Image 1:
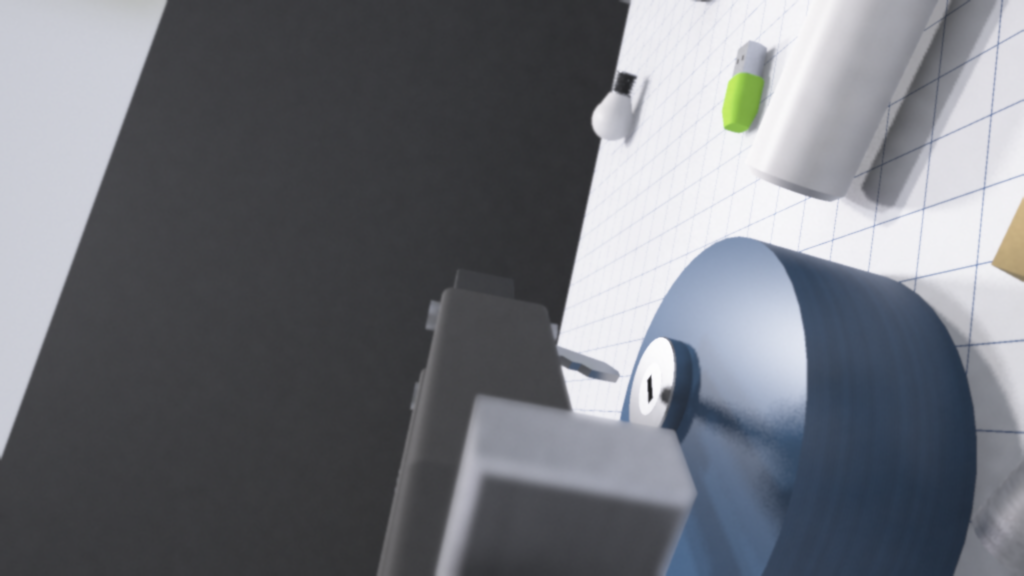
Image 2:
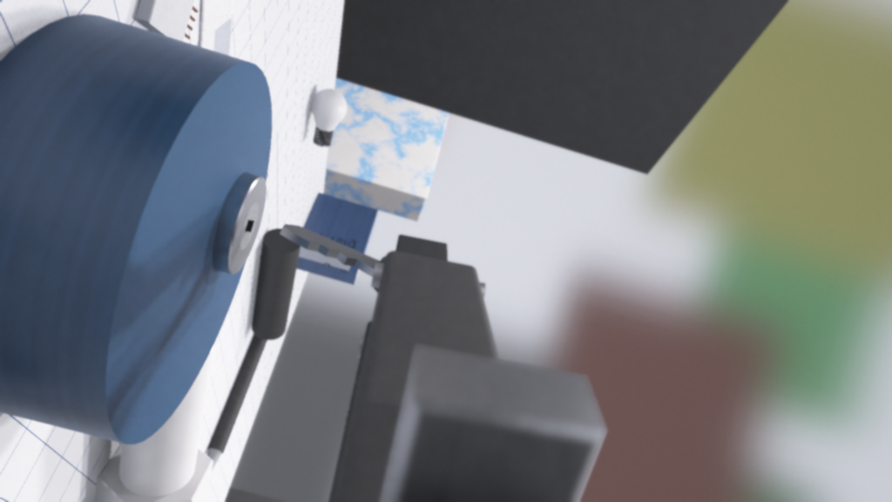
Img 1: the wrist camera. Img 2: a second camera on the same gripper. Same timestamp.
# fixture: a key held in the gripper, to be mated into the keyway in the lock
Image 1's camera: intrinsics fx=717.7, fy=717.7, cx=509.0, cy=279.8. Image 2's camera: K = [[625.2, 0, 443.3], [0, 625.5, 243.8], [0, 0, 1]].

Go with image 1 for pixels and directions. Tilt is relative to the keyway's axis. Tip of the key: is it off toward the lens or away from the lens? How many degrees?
Away from the lens, 6°
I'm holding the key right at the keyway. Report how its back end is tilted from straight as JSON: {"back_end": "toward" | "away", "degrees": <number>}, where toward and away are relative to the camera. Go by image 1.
{"back_end": "toward", "degrees": 6}
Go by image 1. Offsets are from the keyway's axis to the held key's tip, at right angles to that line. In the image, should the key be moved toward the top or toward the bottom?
Bottom
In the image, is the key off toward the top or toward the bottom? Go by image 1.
Top
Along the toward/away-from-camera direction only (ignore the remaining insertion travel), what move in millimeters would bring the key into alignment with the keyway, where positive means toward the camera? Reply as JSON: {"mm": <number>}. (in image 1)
{"mm": 2.6}
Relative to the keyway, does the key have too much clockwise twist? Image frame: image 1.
No.
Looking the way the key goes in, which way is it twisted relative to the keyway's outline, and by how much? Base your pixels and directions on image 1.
Counterclockwise, 24°
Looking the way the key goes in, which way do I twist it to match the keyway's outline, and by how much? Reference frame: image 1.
Clockwise, 24°
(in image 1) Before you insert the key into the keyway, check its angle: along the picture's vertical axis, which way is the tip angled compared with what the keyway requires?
Down
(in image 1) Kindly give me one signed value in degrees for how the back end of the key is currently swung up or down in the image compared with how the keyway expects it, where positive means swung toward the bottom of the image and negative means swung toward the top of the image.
-5°
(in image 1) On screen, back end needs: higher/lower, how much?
Lower, 5°
